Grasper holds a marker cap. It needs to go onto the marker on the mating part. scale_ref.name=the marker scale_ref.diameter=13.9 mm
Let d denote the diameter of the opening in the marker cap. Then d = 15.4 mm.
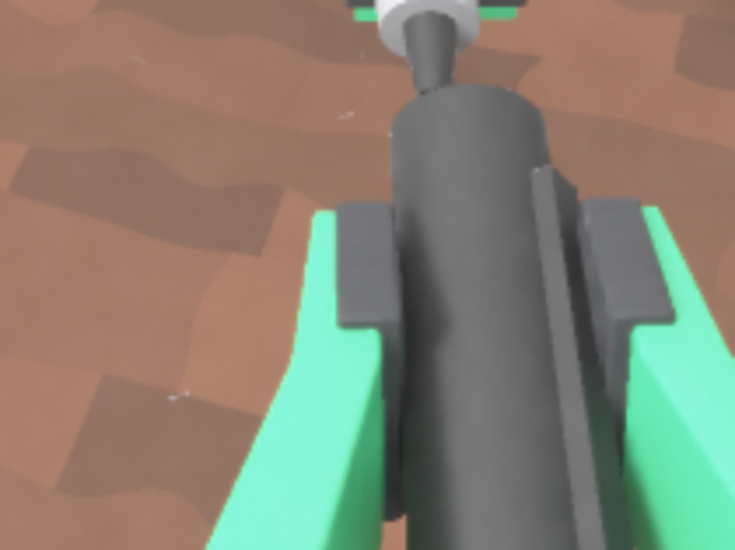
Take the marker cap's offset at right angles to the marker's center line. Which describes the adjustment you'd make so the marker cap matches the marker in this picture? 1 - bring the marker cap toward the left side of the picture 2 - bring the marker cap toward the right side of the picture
1

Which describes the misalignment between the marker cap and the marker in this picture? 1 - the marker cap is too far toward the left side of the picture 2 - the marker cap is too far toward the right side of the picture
2

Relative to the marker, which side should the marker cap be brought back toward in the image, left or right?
Left
